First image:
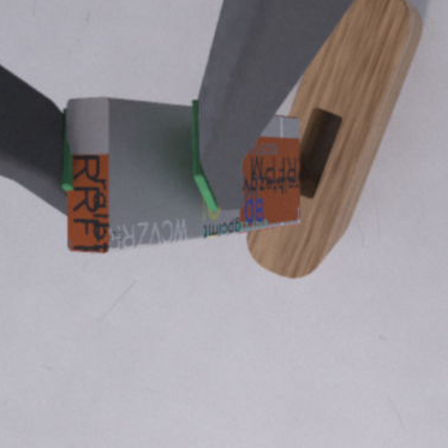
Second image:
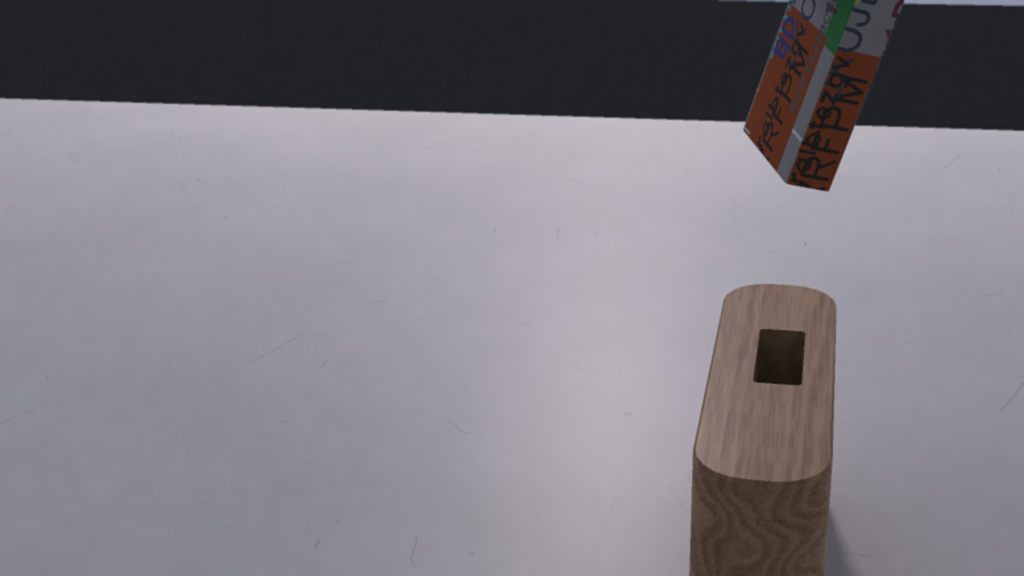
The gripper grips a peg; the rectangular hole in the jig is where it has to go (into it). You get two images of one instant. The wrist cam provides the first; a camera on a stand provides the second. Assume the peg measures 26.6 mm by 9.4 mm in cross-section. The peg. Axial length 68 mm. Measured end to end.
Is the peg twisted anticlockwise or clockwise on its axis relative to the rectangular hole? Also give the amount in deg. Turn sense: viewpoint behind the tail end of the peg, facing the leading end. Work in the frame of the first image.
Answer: 23 degrees anticlockwise
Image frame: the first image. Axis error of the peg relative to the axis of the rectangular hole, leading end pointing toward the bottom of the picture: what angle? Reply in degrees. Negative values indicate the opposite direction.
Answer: 7
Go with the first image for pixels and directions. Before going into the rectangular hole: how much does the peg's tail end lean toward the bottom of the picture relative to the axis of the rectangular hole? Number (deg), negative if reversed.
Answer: -7
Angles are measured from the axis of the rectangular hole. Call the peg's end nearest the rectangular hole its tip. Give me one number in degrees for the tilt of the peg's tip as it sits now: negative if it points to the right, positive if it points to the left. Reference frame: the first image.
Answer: -15°
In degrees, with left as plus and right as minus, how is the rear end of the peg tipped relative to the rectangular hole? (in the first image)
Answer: +15°
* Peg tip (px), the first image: (283, 171)
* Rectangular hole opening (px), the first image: (313, 153)
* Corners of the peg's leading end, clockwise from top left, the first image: (266, 117), (299, 116), (300, 225), (266, 224)
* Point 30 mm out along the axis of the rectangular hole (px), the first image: (289, 166)
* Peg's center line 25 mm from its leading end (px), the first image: (226, 172)
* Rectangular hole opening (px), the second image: (780, 355)
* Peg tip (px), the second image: (784, 159)
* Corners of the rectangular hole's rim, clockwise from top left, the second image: (760, 328), (805, 331), (801, 385), (752, 382)
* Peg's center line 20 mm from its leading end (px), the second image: (820, 64)
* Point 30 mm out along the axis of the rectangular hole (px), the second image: (787, 218)
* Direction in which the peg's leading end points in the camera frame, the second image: [-0.26, 0.86, 0.43]
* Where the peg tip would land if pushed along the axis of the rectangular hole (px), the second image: (774, 357)
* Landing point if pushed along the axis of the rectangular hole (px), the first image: (317, 151)
